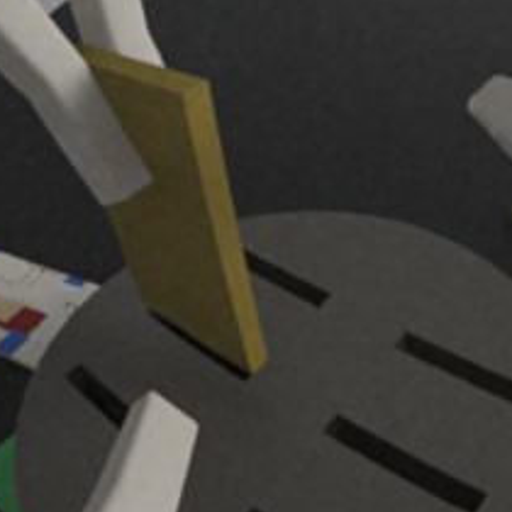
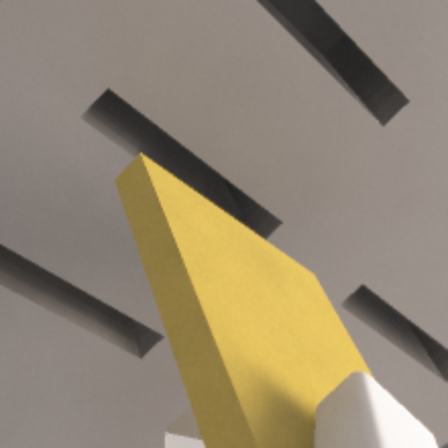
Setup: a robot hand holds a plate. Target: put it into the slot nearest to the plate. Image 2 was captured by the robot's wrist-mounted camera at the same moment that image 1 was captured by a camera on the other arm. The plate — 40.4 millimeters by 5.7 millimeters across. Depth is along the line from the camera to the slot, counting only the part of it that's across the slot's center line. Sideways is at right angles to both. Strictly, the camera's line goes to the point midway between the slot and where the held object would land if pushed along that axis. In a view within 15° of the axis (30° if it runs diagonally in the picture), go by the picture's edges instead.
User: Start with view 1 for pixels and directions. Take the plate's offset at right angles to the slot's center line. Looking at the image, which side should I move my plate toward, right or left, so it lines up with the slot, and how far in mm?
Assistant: Left, 1.5 mm
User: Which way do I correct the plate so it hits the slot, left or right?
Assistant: left
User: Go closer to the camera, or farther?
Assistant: Farther.
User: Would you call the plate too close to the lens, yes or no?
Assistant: Yes
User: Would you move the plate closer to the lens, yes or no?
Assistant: No
